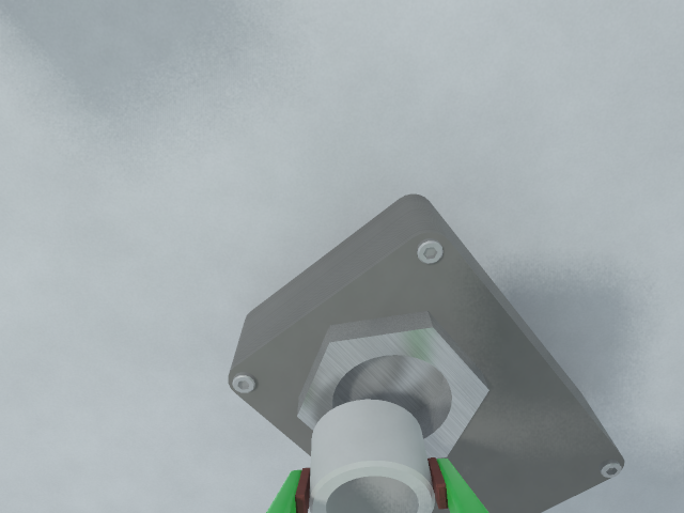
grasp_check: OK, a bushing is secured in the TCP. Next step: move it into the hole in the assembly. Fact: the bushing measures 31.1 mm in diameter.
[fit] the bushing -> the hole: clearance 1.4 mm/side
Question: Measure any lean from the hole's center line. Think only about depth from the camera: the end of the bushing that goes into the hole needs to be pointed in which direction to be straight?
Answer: Away from the camera
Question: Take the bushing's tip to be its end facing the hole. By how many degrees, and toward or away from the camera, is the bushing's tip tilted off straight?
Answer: 2 degrees, toward the camera.
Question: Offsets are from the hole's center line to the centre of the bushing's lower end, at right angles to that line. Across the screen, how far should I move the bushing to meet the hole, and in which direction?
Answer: 8.2 mm to the right
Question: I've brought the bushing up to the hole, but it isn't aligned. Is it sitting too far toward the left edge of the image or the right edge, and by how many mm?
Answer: The left edge, 8.2 mm
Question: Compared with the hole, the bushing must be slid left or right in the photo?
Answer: Right
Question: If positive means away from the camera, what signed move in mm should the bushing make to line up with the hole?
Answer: -7.9 mm
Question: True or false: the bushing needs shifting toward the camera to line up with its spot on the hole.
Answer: True
